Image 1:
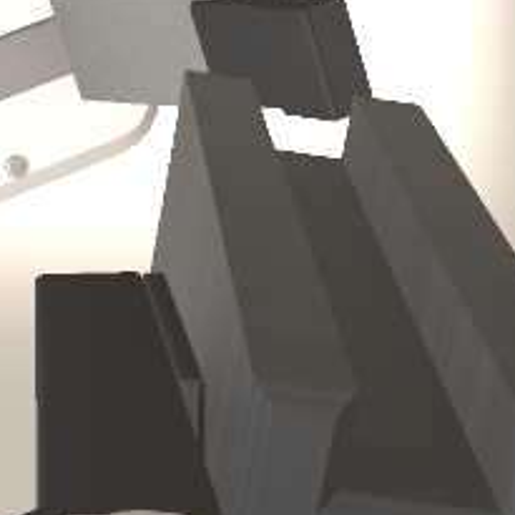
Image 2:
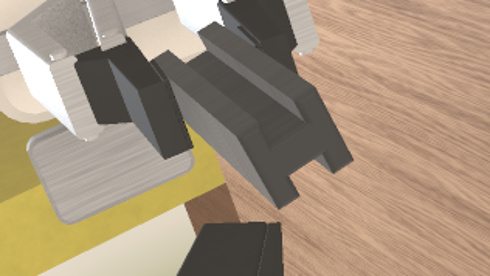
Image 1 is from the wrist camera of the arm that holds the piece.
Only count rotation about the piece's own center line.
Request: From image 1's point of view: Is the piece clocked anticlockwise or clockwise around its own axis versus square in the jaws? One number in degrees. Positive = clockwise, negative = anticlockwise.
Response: +9
